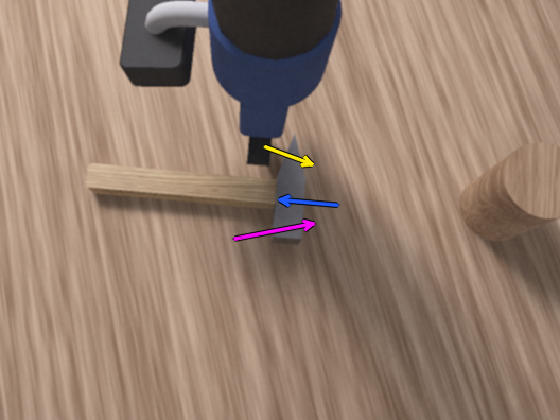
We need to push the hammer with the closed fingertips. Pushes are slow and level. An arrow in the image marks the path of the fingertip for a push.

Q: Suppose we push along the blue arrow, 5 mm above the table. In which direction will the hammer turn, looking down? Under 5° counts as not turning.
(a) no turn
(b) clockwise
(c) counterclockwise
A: a
